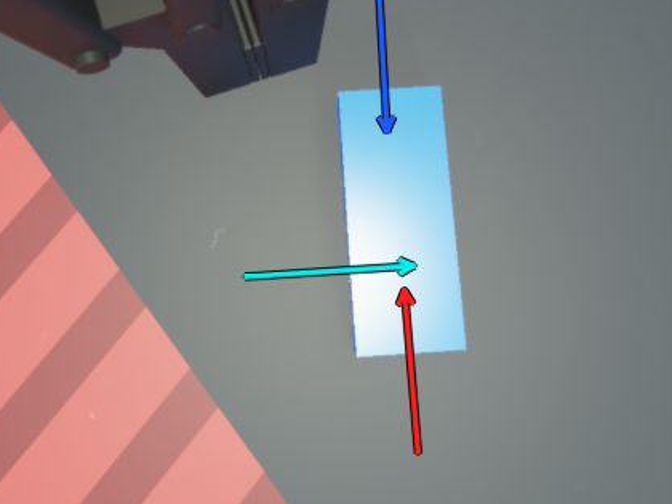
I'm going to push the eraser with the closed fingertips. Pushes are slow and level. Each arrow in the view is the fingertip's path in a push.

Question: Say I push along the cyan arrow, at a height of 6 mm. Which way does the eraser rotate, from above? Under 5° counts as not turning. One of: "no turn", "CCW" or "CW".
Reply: CCW
